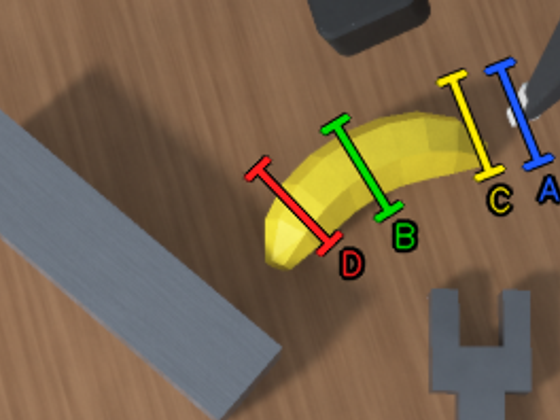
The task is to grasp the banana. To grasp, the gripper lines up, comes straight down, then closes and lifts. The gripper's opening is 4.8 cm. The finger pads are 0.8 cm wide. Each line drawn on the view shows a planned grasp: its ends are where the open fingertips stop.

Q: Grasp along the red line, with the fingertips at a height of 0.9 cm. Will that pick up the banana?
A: Yes.
